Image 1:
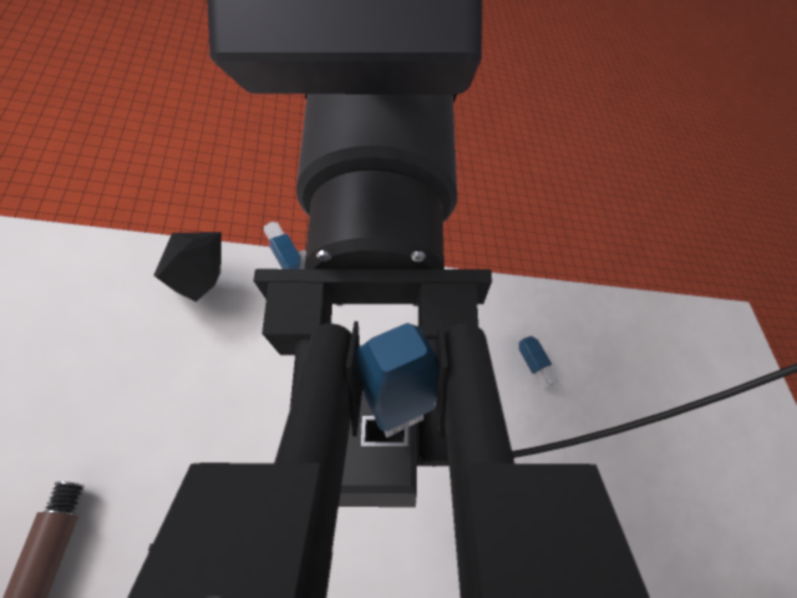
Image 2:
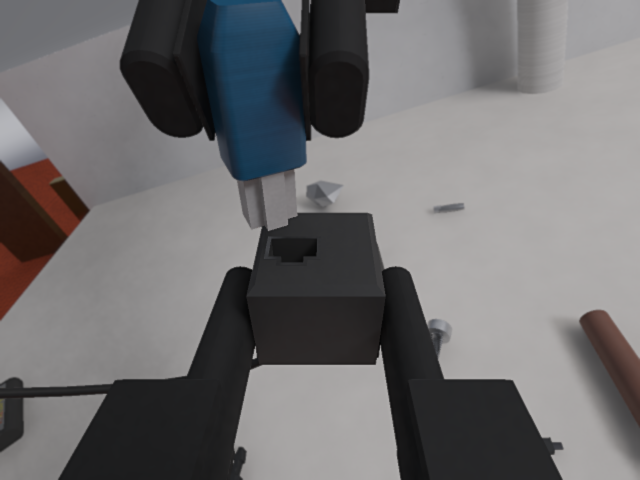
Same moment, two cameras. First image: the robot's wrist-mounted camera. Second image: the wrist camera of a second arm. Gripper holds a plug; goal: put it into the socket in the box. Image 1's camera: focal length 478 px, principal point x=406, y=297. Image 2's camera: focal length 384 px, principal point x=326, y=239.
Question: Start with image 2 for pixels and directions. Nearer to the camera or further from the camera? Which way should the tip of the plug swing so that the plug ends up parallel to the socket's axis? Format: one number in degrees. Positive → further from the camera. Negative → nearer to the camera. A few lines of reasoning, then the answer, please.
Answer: If it were straight, the plug would be seen about 55° from end-on
It's seen about 53° from end-on
Its rear end leans 55 - 53 = 2° nearer to the camera, so its tip points further from the camera
Answer: -2
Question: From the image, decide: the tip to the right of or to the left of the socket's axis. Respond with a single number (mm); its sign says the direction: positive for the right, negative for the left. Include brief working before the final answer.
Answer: Tip at x=270, y=215, socket at x=293, y=247
Gap along the axis ≈ 10.5 mm
Pushed straight in, it lands at x=273, y=249
Its miss has a component of 19.6 px to the left
Scale that way ≈ 3.86 px/mm
Offset = 19.6 / 3.86 = 5.1 mm
Answer: -5.1
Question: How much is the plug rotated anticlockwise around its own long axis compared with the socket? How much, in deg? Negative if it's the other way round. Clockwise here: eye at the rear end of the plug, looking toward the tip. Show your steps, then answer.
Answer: Across its tip, its midline runs from x=247, y=222 to x=292, y=209
Matched to the socket, that would run from x=246, y=215 to x=293, y=215
So it's rolled about 27° anticlockwise
Answer: +27
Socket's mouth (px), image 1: x=384, y=430
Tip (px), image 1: x=400, y=418
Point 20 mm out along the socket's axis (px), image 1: x=381, y=410
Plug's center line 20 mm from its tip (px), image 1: x=399, y=392
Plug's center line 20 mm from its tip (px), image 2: x=261, y=139
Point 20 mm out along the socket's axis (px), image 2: x=288, y=180
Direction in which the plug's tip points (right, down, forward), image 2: [0.00, 0.76, 0.65]
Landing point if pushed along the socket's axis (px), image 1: x=400, y=428
